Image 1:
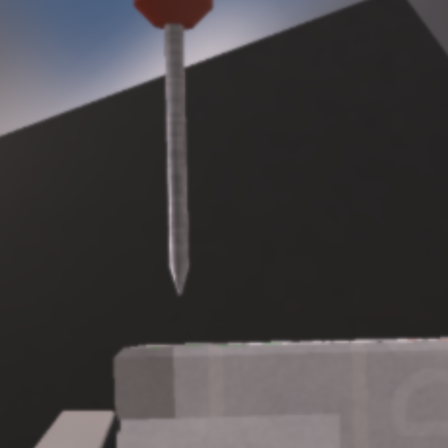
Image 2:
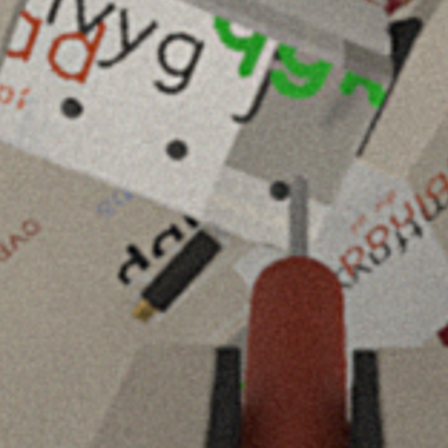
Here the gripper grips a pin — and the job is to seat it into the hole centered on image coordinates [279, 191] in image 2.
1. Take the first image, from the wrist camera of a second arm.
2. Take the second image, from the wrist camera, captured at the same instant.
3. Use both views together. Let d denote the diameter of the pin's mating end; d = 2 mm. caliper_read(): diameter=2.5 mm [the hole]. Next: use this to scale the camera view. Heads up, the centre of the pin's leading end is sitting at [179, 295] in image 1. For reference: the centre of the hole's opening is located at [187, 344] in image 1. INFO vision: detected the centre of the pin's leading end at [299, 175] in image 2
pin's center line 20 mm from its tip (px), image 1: [175, 108]
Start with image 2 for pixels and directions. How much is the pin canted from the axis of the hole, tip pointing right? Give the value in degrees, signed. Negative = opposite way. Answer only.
0
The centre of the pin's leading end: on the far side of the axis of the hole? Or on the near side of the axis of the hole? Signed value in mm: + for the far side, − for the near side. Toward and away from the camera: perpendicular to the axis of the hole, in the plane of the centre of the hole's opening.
-4.5
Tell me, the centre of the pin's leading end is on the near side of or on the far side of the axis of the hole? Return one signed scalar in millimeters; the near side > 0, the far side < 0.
4.5
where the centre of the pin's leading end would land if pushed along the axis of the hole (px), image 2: [300, 155]
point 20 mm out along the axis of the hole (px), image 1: [182, 168]
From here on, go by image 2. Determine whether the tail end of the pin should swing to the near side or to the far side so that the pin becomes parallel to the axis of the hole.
far side
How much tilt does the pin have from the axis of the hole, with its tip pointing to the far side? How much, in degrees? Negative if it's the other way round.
3
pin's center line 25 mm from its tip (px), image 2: [297, 272]
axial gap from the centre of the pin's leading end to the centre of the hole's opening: 5.5 mm
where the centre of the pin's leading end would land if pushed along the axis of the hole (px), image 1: [181, 345]
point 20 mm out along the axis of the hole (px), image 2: [273, 275]
